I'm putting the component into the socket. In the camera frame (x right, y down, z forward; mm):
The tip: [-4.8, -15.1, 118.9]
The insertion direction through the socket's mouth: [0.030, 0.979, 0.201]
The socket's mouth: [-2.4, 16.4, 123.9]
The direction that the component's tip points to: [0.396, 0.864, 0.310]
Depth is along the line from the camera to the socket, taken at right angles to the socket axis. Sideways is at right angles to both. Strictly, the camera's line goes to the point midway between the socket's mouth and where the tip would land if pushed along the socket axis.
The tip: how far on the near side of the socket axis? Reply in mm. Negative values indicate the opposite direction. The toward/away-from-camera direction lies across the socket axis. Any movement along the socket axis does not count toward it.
-1.5

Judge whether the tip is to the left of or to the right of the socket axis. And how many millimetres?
left, 1.4 mm

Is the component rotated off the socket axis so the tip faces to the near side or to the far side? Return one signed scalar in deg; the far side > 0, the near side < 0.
7

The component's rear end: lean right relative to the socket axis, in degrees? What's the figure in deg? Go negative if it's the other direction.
-22
